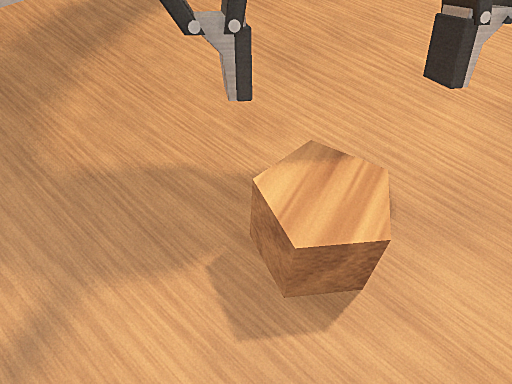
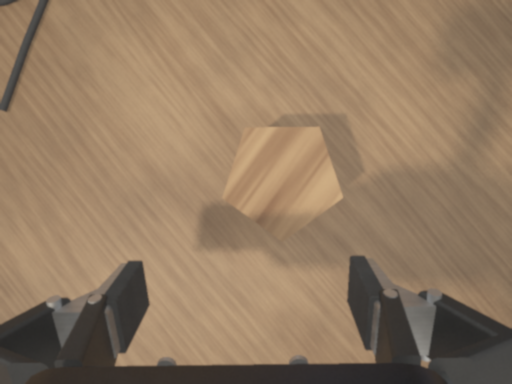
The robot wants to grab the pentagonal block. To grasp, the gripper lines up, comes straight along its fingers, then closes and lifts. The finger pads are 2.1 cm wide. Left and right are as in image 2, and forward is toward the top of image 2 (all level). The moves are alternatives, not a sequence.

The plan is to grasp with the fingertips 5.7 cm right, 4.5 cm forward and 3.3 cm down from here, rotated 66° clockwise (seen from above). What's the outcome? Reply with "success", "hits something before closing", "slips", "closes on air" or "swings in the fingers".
slips

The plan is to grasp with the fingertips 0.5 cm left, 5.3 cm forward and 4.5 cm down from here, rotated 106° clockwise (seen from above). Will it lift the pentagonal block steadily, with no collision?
Yes.

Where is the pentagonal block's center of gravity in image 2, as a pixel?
[280, 180]
